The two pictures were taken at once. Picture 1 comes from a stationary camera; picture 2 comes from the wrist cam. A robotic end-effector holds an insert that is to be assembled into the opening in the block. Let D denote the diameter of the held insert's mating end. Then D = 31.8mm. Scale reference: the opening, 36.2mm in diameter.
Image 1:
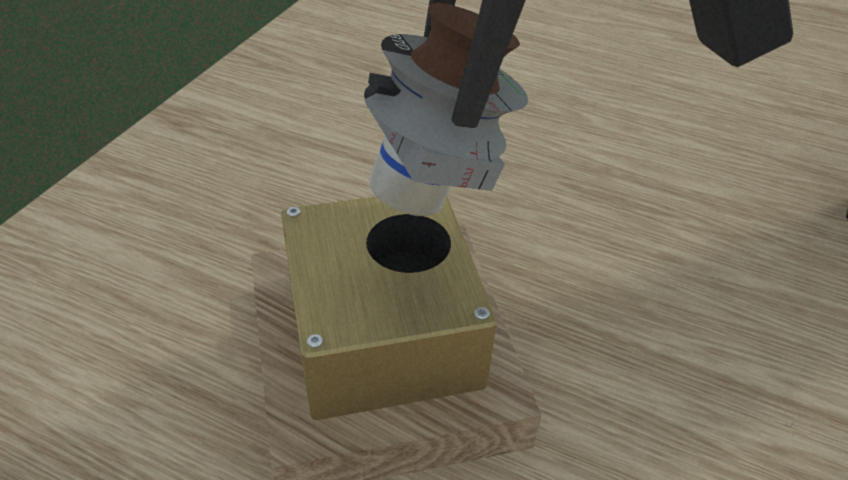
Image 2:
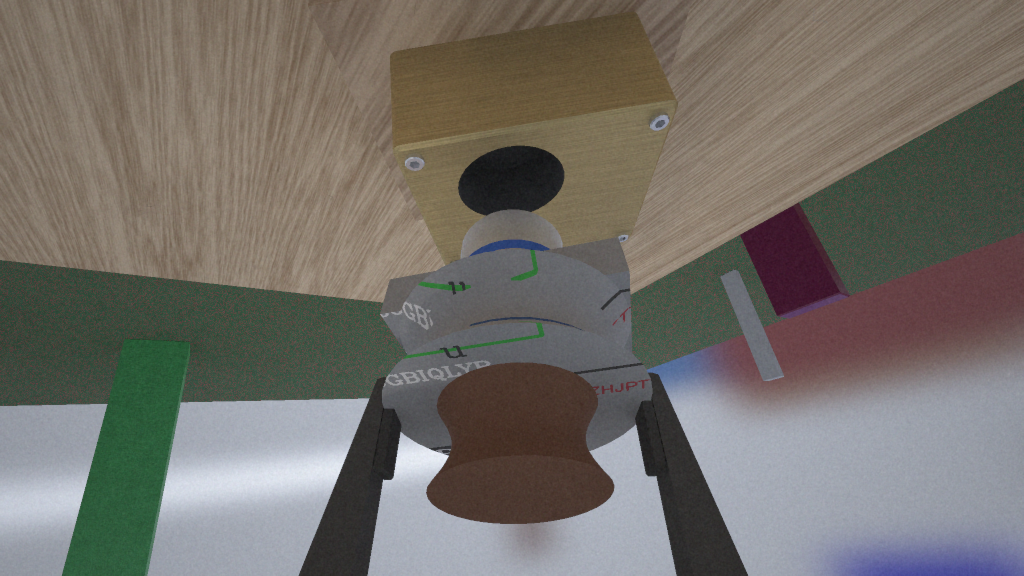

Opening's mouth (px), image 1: [408, 242]
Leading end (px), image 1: [405, 193]
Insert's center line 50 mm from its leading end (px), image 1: [450, 83]
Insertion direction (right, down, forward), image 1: [-0.03, 0.72, 0.69]
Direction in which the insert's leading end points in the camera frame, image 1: [-0.35, 0.78, 0.52]
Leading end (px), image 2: [512, 249]
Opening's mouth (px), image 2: [511, 185]
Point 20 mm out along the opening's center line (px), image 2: [521, 235]
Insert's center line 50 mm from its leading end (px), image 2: [516, 388]
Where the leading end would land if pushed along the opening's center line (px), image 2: [501, 189]
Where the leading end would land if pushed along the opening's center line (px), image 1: [404, 236]

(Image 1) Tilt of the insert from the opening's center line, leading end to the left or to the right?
Left

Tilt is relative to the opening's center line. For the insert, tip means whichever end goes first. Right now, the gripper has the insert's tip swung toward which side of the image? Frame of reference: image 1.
Left

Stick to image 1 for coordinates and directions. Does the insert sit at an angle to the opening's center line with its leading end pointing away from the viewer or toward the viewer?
Toward

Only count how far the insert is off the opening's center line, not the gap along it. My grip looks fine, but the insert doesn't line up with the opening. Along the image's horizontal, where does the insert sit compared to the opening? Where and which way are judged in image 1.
To the left of it.

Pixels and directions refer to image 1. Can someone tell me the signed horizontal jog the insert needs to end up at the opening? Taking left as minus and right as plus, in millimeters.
+1.8 mm

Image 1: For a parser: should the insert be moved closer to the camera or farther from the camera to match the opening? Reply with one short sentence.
It should be moved closer to the camera.

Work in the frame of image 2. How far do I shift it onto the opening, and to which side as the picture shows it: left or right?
3.6 mm to the right

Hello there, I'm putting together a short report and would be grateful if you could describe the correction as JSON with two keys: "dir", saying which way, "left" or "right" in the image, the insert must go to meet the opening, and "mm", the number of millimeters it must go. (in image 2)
{"dir": "right", "mm": 3.6}
